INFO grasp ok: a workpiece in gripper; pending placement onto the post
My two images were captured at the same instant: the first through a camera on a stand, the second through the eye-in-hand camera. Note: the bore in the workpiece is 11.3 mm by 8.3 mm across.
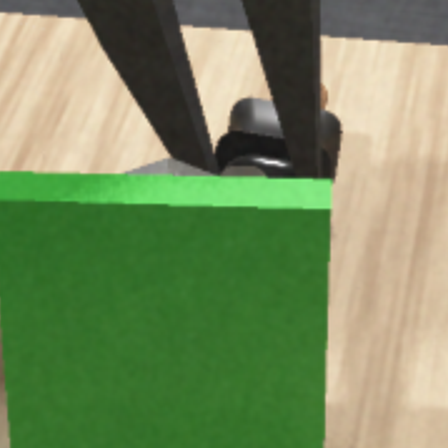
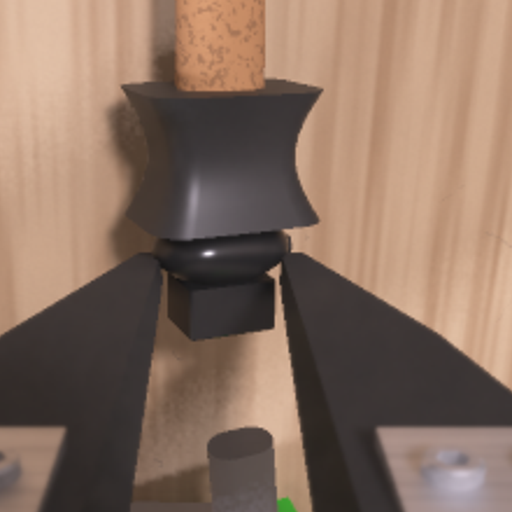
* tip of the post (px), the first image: (243, 180)
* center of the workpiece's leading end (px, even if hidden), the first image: (258, 213)
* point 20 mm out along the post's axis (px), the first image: (247, 136)
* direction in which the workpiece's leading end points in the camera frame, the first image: [-0.20, 0.47, -0.86]
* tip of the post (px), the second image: (240, 442)
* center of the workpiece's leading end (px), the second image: (220, 323)
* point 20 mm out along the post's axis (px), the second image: (231, 334)
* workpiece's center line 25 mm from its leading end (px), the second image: (220, 181)
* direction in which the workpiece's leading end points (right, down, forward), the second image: [0.00, 0.95, 0.30]
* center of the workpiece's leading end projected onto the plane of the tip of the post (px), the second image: (226, 386)
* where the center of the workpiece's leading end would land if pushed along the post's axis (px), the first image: (255, 242)
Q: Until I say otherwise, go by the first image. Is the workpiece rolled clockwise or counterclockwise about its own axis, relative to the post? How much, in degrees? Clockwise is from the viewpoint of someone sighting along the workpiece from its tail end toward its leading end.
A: 6 degrees counterclockwise
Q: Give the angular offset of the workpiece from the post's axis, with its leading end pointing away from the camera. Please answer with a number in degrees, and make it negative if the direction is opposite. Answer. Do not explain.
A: -6
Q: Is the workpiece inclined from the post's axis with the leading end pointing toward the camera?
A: yes
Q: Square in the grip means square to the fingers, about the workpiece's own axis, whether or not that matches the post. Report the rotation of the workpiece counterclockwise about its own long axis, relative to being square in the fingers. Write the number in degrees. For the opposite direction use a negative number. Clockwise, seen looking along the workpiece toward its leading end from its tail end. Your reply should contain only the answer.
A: 22
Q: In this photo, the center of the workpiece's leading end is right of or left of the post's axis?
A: right
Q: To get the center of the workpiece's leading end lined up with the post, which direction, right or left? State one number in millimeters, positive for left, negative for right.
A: 4
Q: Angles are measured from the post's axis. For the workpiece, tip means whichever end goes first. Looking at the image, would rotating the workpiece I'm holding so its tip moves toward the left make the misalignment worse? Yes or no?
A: Yes
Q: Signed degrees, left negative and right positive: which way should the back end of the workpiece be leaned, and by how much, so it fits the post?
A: -7°
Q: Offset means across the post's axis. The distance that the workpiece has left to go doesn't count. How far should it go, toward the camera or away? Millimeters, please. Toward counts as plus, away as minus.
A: +17 mm
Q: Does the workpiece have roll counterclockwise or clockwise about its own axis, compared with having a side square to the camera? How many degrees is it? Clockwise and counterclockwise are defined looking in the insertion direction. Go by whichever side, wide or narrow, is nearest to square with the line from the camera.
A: 11 degrees clockwise
